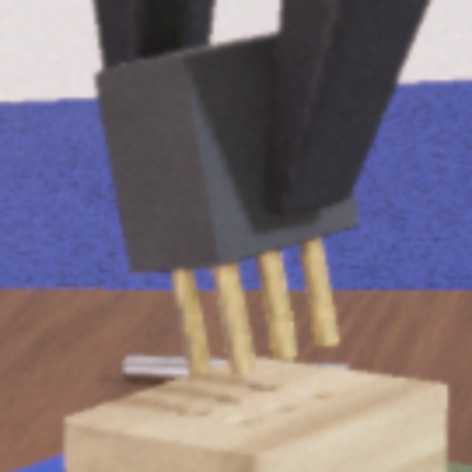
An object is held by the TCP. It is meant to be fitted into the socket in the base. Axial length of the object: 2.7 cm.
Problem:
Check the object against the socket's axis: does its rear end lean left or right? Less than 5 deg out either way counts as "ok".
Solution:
Left
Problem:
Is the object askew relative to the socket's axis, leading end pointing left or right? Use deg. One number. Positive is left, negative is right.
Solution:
-9
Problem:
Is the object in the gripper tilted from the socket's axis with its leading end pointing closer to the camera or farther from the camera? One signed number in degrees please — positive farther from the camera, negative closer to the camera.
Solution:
-6
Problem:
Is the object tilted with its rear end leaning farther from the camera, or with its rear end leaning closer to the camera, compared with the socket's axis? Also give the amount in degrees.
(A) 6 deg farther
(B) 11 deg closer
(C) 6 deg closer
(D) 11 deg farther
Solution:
A
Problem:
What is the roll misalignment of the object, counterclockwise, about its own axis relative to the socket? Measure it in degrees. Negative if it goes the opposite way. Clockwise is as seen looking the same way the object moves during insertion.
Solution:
-9
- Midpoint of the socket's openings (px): (255, 403)
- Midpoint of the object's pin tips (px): (264, 358)
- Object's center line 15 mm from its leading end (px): (233, 185)
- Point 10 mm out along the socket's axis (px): (253, 288)
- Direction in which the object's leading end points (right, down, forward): [0.21, 0.96, 0.16]
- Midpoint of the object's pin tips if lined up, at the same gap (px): (254, 361)
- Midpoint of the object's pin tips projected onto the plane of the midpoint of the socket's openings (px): (264, 399)
